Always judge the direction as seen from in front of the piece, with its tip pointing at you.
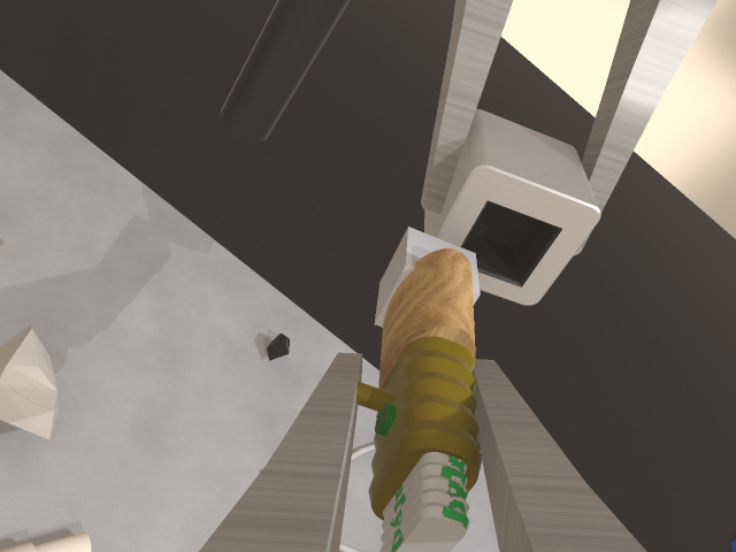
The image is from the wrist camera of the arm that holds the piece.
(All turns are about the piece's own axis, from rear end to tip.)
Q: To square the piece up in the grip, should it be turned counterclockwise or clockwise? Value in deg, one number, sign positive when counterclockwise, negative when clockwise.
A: -21
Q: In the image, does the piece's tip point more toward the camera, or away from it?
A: Away
